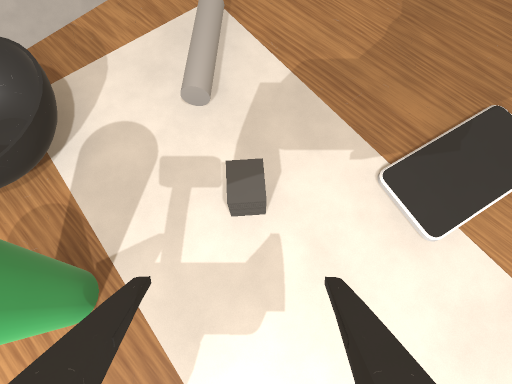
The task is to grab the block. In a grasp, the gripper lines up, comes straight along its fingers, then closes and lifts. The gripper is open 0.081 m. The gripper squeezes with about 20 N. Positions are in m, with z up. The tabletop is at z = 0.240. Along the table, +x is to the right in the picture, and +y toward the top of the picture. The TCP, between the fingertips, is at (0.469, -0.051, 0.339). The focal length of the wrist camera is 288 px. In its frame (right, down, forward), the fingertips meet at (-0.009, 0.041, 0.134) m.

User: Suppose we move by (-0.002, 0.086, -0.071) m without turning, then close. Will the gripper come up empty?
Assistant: No
